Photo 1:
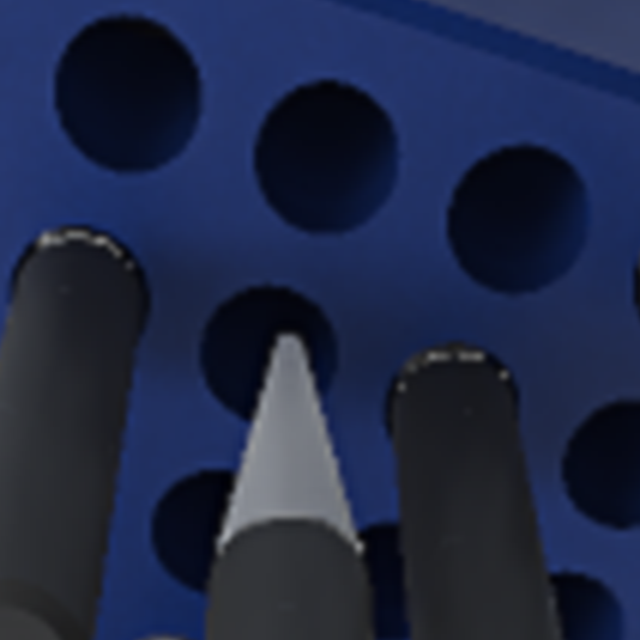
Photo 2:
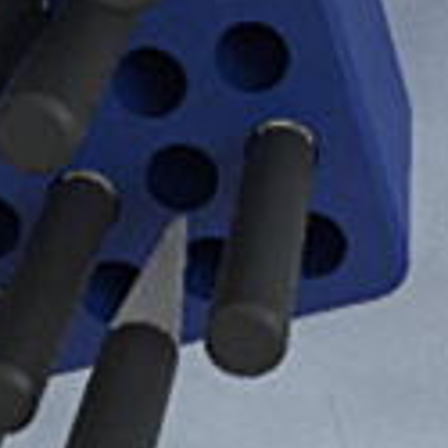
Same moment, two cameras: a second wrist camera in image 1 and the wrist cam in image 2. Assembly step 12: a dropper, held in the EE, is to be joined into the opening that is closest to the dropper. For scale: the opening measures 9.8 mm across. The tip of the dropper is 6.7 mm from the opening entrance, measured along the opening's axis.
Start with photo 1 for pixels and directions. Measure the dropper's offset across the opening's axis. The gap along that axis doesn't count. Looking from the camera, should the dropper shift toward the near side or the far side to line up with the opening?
Far side
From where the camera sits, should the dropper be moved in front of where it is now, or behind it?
behind
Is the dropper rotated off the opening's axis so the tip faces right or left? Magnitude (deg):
0.0°
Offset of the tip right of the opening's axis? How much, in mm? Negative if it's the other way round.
1.4
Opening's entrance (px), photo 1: (268, 355)
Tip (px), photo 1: (289, 347)
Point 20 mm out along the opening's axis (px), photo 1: (266, 471)
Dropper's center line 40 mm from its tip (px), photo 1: (289, 618)
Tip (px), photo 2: (179, 222)
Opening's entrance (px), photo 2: (181, 178)
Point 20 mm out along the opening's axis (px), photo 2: (161, 240)
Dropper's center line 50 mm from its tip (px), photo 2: (120, 416)
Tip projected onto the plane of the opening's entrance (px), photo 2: (185, 201)
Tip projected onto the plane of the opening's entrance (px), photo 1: (289, 312)
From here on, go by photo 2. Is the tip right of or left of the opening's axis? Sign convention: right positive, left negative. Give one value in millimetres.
1.4
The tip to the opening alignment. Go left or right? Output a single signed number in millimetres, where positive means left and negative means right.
1.4
